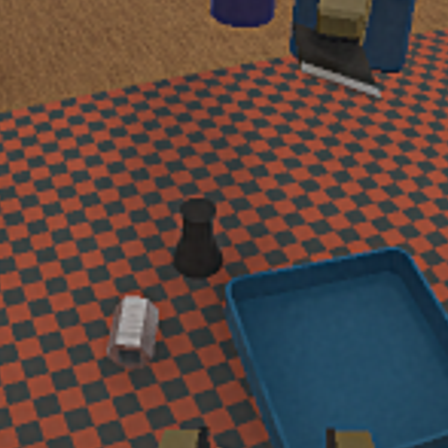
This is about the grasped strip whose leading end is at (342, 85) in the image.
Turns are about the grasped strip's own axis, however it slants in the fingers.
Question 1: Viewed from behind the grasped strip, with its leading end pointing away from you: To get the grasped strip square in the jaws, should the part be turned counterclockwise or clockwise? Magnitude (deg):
clockwise, 18 degrees

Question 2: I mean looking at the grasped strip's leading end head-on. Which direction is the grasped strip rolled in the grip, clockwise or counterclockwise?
clockwise

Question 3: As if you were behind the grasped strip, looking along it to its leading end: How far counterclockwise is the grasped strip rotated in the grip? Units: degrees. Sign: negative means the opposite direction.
+18
